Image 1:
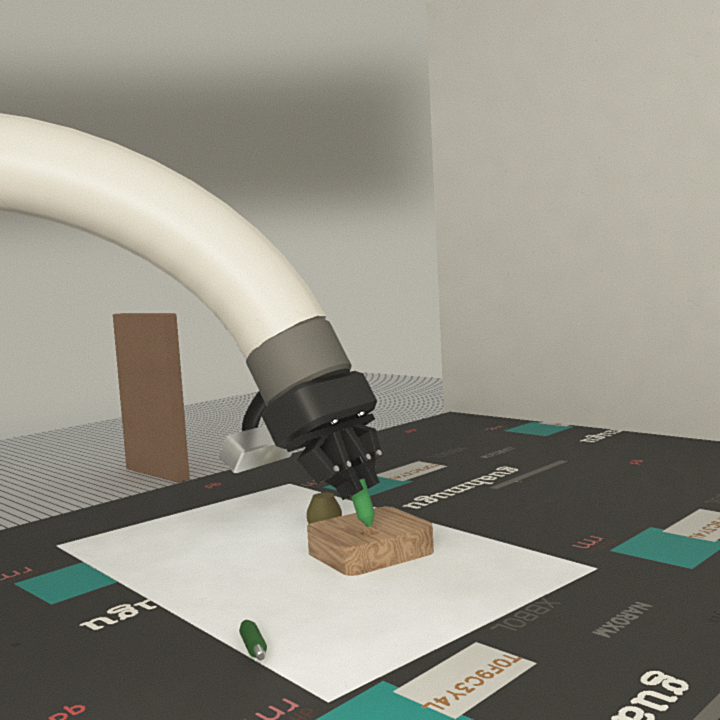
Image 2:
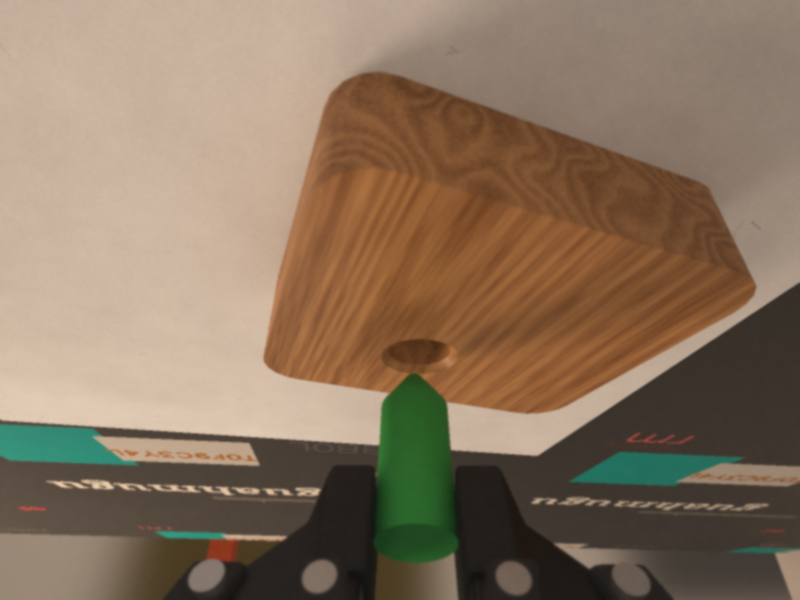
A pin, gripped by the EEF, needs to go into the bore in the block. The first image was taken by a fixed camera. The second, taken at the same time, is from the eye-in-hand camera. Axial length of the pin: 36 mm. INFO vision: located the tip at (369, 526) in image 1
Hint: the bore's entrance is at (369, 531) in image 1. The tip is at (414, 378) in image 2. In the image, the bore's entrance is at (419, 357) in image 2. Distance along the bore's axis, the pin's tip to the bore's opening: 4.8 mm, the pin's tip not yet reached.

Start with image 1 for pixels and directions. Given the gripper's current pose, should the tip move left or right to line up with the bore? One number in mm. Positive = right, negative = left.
0

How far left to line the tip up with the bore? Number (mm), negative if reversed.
0

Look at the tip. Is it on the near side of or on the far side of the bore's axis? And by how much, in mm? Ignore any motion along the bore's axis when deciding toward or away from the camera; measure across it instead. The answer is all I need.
Near side, 2 mm

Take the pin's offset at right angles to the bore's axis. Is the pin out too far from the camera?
No

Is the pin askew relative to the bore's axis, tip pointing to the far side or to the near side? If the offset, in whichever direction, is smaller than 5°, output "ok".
Near side

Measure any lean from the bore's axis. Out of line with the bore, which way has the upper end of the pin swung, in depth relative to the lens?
Away from the lens

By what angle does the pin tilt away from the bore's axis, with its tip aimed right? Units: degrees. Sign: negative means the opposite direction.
14

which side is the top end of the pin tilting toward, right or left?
left
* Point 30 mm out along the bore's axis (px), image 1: (367, 493)
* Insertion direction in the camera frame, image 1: [0.06, 0.99, 0.12]
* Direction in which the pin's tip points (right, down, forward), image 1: [0.30, 0.95, -0.07]
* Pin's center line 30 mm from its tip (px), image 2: (415, 508)
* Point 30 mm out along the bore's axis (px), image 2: (421, 498)
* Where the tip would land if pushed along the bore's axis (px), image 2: (413, 359)
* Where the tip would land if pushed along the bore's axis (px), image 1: (369, 532)

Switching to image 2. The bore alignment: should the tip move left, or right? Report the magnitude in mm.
Right, 1 mm

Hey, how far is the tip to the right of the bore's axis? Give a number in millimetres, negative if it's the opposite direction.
-1
